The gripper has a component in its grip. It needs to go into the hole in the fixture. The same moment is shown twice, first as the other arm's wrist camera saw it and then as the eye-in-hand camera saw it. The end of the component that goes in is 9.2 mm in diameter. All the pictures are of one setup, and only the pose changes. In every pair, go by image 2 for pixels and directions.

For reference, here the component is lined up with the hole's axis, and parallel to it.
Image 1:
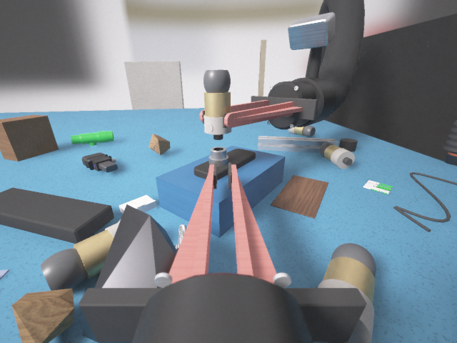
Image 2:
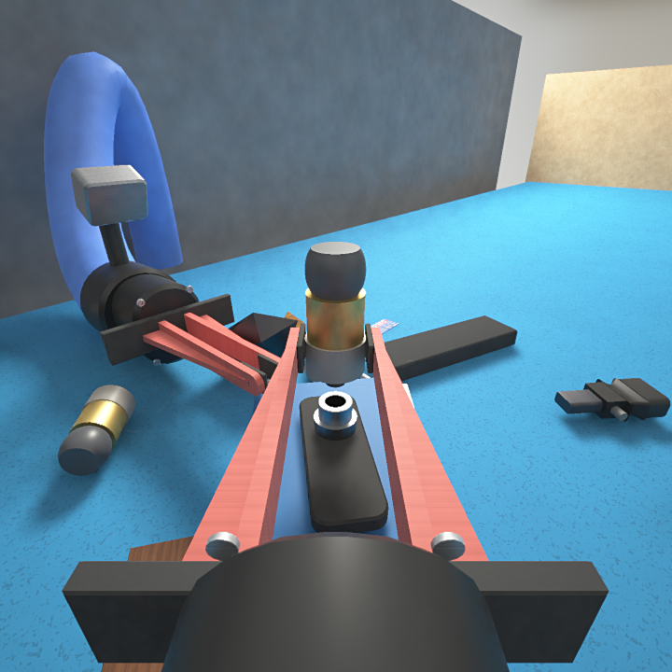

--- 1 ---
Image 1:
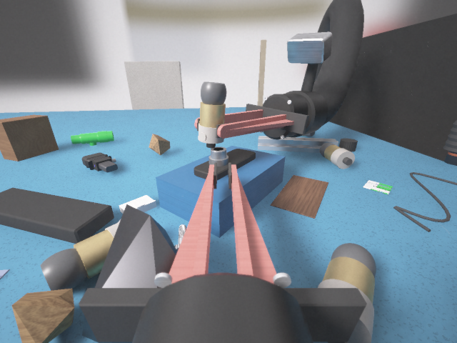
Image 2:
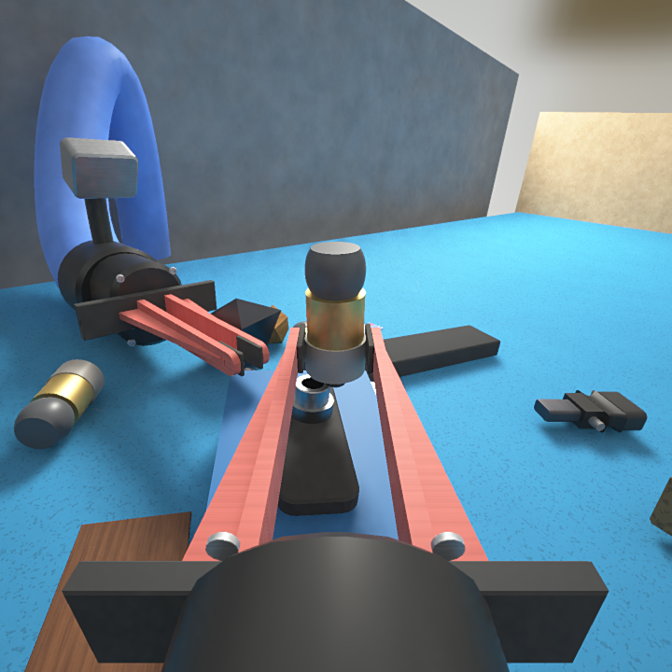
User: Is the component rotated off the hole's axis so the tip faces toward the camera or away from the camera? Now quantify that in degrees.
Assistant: Away, 3°
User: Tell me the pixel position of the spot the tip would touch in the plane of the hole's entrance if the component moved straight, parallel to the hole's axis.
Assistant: (335, 383)
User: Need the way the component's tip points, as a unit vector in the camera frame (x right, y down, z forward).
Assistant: [0.00, 0.89, 0.46]
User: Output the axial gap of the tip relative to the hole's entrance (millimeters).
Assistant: 0.5 mm

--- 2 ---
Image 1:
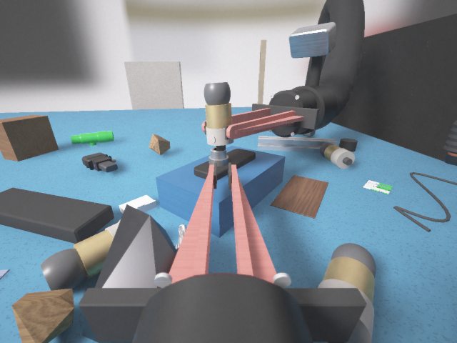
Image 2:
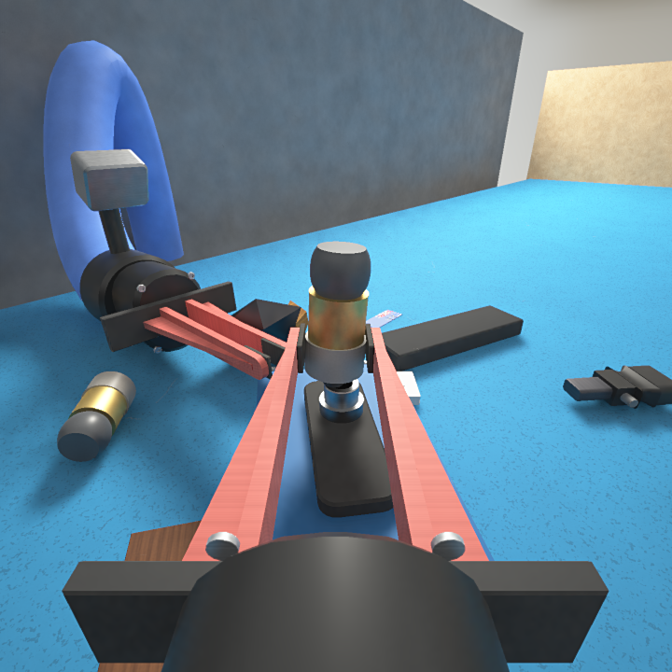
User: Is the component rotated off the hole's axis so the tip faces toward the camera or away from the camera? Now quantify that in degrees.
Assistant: Toward, 1°
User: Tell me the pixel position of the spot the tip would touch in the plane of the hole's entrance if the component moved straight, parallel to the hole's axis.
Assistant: (333, 382)
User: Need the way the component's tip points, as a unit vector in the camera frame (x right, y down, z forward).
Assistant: [-0.06, 0.90, 0.44]
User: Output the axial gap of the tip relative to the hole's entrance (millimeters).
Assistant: 0.4 mm

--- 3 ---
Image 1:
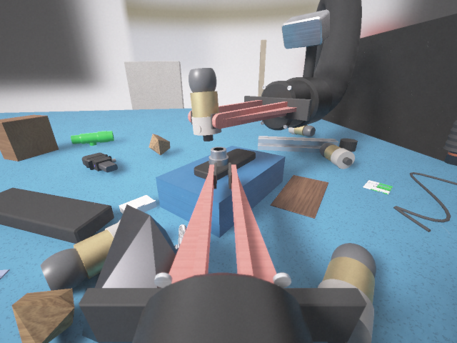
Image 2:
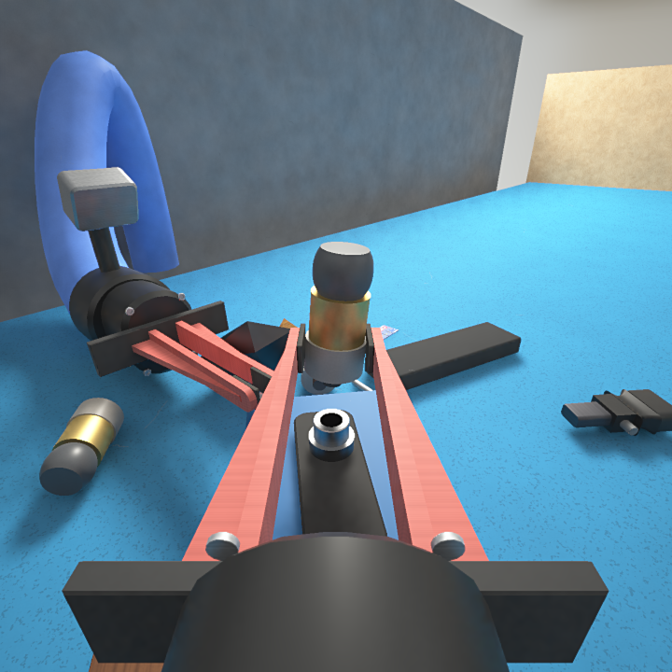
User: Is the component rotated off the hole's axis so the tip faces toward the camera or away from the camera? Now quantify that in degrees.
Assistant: 0°
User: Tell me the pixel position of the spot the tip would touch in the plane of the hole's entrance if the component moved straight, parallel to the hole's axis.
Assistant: (332, 402)
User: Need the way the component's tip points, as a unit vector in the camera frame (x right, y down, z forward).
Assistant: [-0.09, 0.89, 0.45]
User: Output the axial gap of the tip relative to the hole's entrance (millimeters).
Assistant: 11.0 mm
